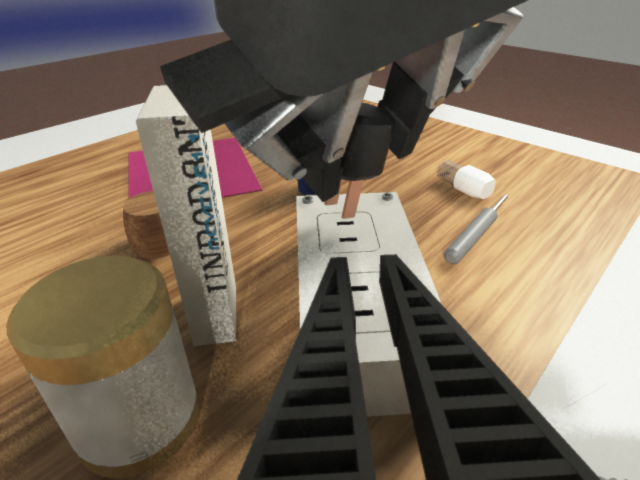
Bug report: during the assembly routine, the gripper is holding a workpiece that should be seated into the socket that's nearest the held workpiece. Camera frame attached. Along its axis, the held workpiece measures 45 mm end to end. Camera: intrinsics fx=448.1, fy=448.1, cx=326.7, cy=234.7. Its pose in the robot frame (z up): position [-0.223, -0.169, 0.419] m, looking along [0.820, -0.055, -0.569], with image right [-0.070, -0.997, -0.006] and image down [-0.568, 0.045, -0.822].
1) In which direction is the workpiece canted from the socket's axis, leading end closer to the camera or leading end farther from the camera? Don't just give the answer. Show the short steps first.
If it were straight, the workpiece would be seen about 58° from end-on
It's seen about 65° from end-on
Its tail end leans 65 - 58 = 7° farther from the camera, so its leading end points closer to the camera
=> closer
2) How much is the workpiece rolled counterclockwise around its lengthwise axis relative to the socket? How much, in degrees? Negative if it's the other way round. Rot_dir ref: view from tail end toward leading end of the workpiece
31
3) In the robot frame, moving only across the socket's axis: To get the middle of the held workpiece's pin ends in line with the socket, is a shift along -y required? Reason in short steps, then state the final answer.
Move right ≈ 3.5 mm, along [-0.11, -0.99, 0.00]
Move farther from the camera ≈ -3.5 mm, along [0.99, -0.11, 0.00]
y: 3.5 × -0.99 + -3.5 × -0.11 = -3.1 mm
=> yes
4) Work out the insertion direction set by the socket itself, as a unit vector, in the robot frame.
[0.00, 0.00, -1.00]
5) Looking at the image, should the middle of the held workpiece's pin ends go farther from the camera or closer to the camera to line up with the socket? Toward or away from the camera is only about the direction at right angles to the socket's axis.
closer
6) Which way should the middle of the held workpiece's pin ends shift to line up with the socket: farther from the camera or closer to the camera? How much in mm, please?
closer, 3.5 mm
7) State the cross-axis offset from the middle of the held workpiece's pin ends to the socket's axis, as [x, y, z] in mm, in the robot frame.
[-3.9, -3.1, 0.0]
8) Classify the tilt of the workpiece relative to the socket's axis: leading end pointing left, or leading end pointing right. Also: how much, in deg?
left, 11 degrees
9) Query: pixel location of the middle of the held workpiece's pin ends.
(339, 211)
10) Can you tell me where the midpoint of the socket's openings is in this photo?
(346, 231)
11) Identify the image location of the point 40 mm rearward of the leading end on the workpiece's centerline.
(358, 120)
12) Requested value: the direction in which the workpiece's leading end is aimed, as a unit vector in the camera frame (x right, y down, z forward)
[-0.18, 0.86, 0.48]
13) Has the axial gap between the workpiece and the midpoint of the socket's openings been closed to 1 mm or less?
no
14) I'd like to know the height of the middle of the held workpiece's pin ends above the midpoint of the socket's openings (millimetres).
8.0 mm
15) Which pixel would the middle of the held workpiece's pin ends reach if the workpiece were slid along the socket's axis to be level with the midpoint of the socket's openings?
(338, 226)
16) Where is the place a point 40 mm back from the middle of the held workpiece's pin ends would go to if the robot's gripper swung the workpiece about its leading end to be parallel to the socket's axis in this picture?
(340, 121)
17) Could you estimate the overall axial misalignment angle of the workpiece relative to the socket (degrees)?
12 degrees
